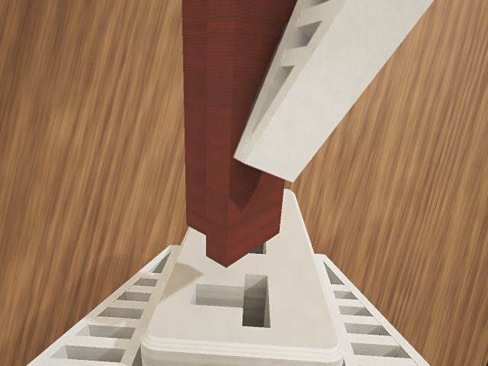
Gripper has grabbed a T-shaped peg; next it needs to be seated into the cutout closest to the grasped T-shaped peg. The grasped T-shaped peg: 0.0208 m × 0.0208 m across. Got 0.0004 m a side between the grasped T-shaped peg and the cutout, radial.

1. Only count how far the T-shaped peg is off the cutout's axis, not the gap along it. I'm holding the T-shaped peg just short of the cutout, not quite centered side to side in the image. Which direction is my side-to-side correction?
Rightward.
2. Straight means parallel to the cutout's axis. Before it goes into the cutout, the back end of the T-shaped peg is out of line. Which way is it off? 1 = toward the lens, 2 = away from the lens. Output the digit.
1
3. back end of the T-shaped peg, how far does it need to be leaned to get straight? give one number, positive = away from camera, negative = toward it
+2°
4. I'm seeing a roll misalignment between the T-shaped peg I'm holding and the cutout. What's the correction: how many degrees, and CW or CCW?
37° CCW
